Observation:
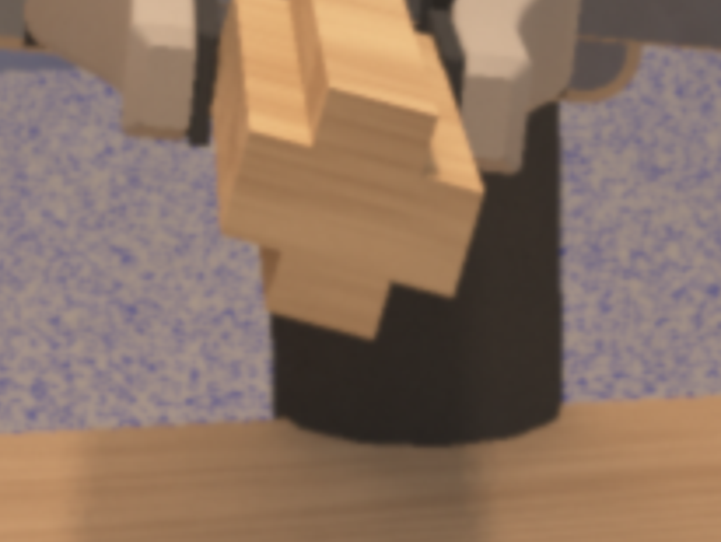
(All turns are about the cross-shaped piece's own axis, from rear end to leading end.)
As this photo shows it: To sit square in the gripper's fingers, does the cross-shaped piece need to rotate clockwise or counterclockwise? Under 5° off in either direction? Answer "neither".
Counterclockwise

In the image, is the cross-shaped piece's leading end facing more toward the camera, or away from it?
Toward

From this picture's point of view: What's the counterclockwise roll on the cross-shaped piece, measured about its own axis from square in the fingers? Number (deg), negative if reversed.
-10
